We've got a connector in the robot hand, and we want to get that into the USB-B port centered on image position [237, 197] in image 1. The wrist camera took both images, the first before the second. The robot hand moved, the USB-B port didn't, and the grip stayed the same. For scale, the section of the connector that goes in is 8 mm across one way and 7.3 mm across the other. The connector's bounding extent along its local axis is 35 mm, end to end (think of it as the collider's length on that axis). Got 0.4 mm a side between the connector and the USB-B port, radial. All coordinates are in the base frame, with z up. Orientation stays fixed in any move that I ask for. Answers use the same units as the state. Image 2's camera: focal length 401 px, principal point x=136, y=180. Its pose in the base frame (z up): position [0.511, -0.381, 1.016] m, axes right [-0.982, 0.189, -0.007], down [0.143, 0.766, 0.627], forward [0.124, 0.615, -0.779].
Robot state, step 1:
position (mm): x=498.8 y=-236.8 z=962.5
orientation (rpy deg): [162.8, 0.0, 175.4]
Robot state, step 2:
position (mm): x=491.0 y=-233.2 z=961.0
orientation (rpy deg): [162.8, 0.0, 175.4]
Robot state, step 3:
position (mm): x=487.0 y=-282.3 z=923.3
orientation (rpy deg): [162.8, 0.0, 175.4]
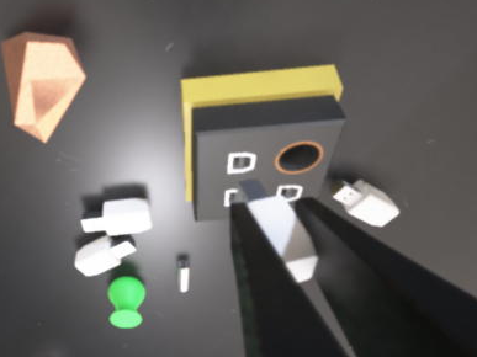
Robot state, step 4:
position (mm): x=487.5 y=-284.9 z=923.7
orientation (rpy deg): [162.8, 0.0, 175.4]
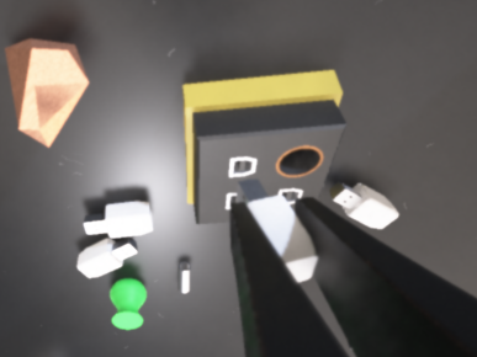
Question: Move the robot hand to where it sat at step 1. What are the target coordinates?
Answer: x=498.8 y=-236.8 z=962.5
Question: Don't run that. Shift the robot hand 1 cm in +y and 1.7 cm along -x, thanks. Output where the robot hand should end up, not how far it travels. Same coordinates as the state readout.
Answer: x=470.5 y=-274.9 z=923.7
